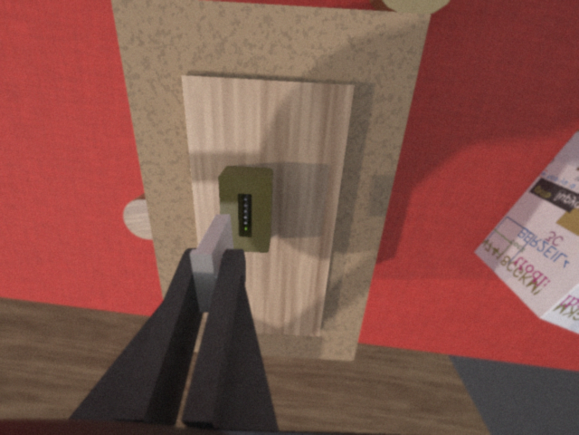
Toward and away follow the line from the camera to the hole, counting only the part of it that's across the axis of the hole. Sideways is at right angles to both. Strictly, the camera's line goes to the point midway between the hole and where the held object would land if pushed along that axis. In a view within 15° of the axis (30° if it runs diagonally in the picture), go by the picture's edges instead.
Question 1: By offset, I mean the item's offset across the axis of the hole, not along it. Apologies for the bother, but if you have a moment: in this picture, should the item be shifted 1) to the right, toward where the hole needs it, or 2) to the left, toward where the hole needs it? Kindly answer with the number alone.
1

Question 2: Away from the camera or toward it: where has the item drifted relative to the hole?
Away from it

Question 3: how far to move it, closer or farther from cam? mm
closer, 3.5 mm

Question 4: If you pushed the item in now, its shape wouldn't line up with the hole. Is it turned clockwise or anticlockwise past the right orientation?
It's turned anticlockwise past it.

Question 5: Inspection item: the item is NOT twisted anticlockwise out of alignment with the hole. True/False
False
